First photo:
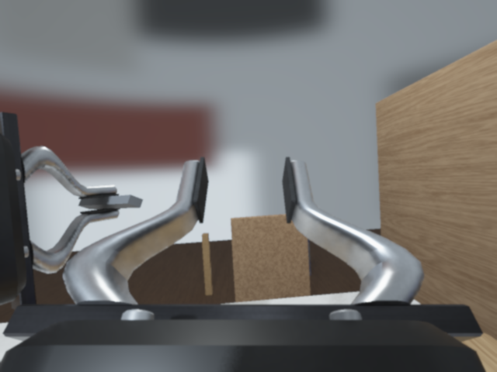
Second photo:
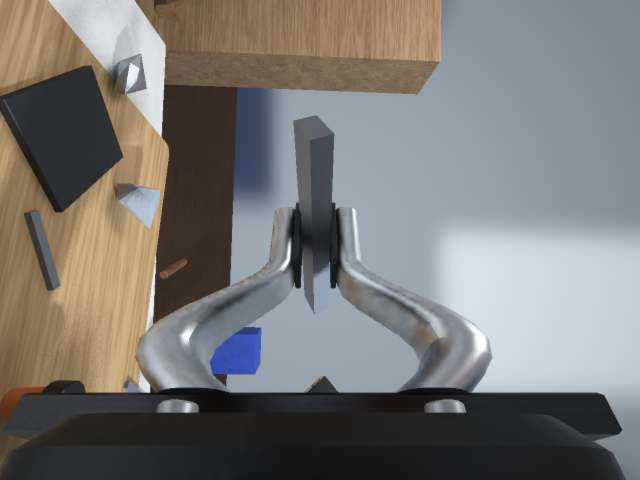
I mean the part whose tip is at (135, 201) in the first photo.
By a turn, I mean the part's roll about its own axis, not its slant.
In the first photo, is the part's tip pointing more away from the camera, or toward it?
toward
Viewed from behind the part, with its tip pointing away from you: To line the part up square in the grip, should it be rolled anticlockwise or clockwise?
clockwise
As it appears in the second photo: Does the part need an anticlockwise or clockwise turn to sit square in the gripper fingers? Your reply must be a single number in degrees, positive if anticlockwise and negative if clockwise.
-25
